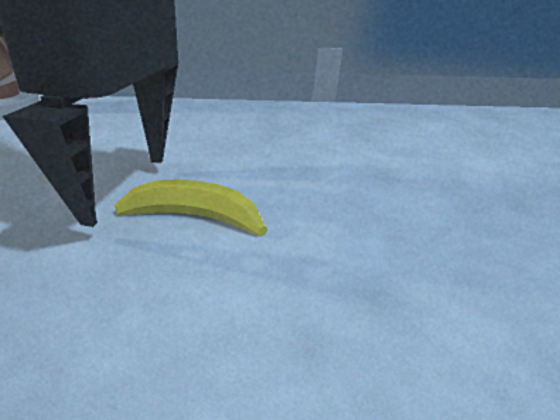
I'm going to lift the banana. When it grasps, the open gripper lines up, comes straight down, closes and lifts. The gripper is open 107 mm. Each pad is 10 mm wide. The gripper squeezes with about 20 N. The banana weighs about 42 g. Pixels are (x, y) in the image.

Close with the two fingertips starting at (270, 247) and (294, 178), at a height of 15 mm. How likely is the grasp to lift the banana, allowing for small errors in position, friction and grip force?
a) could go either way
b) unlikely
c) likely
b
